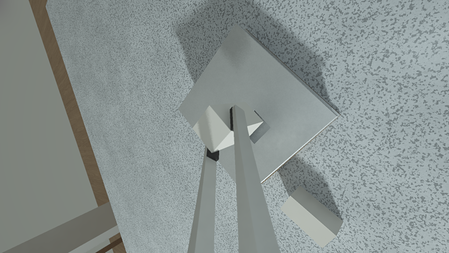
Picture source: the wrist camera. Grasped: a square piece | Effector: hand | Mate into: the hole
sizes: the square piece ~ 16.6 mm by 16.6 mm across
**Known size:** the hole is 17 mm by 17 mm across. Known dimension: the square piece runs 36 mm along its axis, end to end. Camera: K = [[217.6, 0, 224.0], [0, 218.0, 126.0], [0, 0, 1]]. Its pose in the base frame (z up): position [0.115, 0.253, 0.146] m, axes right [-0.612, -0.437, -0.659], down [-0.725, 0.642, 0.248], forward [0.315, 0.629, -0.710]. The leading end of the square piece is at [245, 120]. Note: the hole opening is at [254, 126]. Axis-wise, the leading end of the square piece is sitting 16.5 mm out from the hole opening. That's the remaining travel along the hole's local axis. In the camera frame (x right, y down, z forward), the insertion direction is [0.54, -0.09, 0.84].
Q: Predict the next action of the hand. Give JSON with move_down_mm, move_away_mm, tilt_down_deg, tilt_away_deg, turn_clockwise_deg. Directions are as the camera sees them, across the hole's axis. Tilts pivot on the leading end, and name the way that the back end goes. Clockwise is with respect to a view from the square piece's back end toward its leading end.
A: {"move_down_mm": 5.0, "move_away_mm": 3.0, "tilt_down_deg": -3, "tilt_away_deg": -2, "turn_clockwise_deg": -1}

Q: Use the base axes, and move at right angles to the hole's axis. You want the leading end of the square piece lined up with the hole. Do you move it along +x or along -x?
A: -x

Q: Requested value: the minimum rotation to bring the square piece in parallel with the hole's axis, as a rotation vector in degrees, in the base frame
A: [3, 1, 0]

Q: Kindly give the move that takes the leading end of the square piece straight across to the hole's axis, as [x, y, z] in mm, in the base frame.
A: [-2.4, 5.1, 1.2]

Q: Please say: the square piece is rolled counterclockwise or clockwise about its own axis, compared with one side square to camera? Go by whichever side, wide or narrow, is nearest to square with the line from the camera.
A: Counterclockwise

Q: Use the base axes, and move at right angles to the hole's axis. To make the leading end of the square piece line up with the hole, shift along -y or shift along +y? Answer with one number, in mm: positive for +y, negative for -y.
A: 5.1

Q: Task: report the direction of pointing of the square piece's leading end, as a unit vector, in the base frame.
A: [0.02, 0.18, -0.98]

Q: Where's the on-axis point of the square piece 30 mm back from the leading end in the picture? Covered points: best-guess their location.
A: [217, 127]

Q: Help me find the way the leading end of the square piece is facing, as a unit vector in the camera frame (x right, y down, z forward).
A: [0.56, -0.14, 0.82]

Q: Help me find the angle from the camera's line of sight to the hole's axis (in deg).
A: 25.4 deg

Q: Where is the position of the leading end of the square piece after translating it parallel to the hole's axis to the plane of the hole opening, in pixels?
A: [256, 119]

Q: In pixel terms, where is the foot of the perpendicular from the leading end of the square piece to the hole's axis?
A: [243, 129]

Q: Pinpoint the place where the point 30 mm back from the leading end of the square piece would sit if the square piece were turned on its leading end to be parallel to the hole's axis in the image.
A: [218, 124]

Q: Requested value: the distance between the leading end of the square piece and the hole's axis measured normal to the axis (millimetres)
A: 5.8 mm
